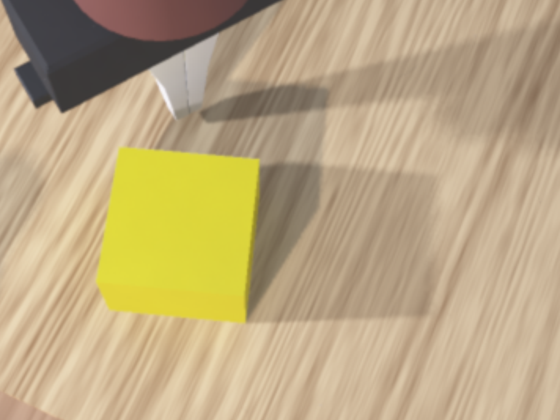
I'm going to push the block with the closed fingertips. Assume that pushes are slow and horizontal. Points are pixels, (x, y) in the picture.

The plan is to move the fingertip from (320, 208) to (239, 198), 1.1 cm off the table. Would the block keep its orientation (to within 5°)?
No
